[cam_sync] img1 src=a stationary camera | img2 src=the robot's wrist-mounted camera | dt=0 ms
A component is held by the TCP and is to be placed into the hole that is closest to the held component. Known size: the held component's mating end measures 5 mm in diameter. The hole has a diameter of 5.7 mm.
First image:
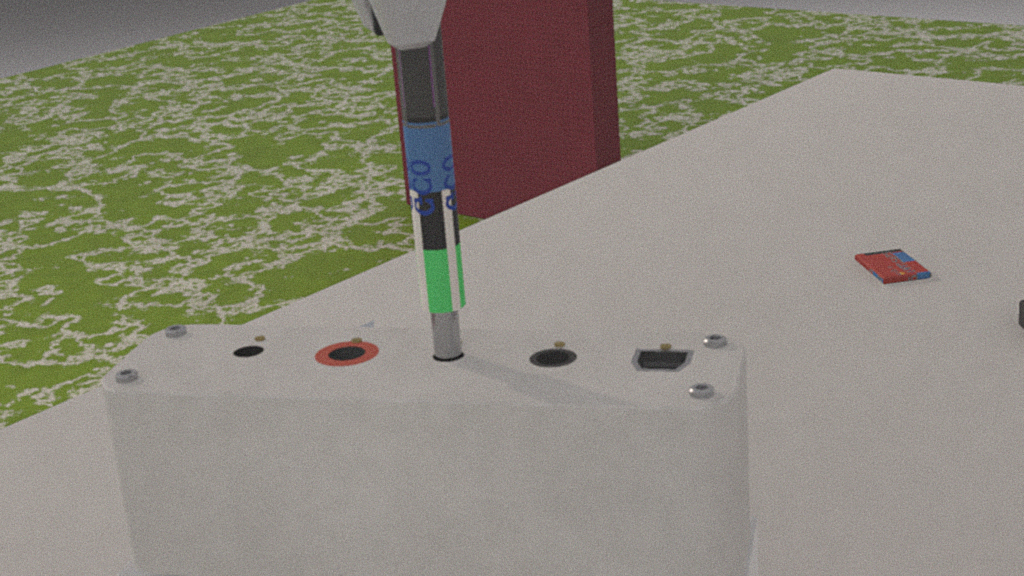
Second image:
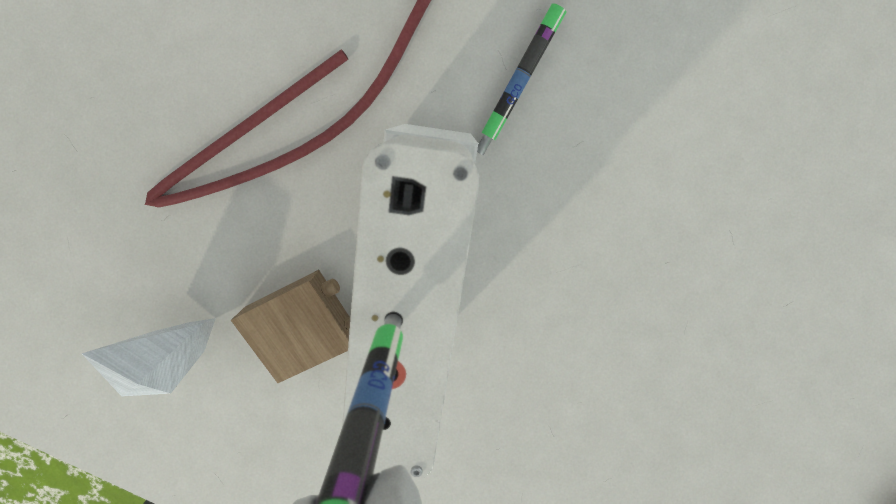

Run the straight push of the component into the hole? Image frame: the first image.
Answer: Yes. It's lined up and straight, so guide it straight in.
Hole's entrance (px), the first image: [448, 355]
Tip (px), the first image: [448, 353]
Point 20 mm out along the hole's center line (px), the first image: [438, 249]
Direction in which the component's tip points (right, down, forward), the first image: [0.07, 0.94, 0.35]
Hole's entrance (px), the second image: [393, 320]
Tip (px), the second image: [393, 320]
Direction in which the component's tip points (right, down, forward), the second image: [0.00, -0.30, 0.95]
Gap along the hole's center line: 0 mm
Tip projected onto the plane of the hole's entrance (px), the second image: [393, 320]
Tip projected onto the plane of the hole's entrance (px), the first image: [448, 355]
